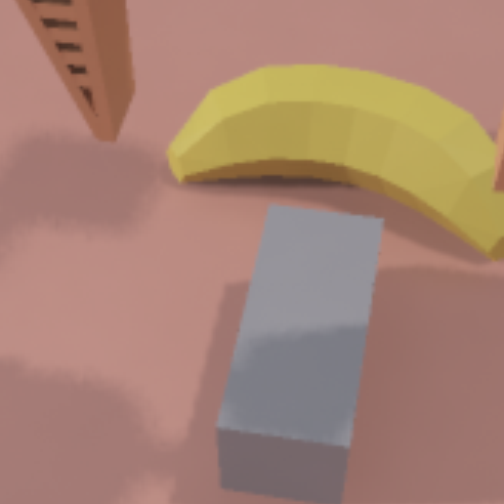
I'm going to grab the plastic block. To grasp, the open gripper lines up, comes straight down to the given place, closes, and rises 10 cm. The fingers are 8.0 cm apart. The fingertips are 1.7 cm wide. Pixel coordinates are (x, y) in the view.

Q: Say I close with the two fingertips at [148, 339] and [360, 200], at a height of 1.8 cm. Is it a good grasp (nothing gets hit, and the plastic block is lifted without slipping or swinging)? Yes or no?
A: No
